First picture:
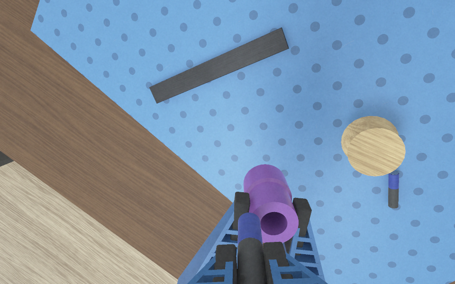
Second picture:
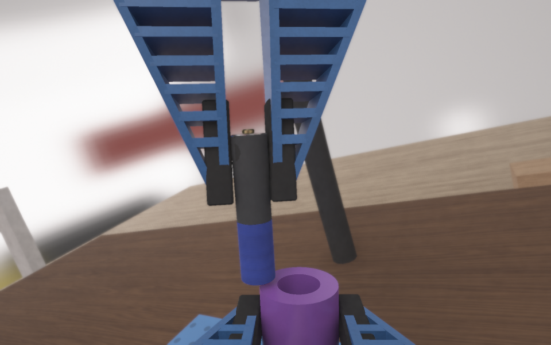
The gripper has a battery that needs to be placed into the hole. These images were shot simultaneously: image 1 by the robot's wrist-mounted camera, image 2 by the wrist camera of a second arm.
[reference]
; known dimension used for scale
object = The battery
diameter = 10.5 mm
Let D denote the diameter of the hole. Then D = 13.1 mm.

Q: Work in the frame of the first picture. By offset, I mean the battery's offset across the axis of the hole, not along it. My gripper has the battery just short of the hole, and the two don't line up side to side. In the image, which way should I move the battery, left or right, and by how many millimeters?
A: Right, 11.5 mm

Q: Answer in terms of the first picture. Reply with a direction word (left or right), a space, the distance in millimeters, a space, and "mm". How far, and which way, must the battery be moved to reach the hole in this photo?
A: right 11.5 mm

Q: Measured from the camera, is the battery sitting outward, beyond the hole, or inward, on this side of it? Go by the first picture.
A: Inward
